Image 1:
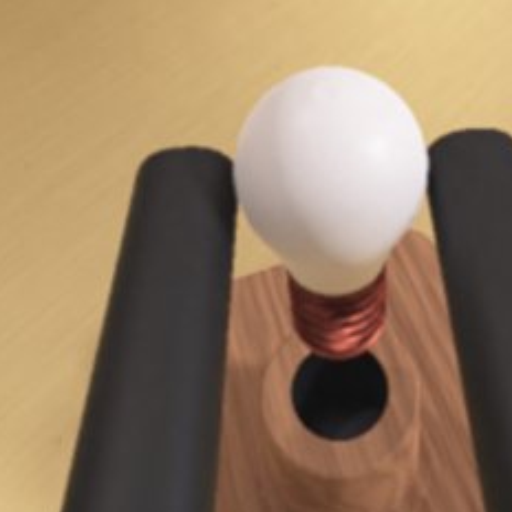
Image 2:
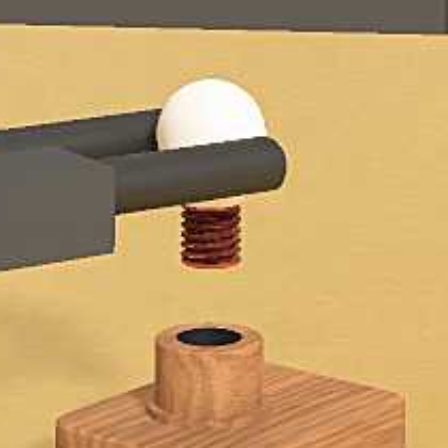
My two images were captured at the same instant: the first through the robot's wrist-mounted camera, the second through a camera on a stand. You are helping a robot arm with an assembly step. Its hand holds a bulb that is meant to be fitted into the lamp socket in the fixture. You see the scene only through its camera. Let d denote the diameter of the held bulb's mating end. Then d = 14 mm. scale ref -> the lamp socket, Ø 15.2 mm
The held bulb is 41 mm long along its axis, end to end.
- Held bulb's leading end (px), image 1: (339, 314)
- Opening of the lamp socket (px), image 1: (339, 388)
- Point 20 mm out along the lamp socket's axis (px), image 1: (335, 303)
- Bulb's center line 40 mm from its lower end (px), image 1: (327, 100)
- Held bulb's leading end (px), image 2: (210, 261)
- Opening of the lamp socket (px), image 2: (209, 337)
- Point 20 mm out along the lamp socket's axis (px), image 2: (209, 250)
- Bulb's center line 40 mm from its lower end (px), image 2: (211, 87)
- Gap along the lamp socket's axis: 17.5 mm
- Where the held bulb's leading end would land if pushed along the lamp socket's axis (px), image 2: (210, 337)
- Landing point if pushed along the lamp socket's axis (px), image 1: (343, 388)
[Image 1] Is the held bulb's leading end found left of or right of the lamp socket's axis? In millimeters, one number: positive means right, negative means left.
0.5
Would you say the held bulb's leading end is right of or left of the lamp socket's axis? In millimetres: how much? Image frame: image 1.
Right, 0.5 mm
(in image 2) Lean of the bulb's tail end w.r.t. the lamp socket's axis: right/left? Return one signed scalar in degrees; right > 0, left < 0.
-0.1
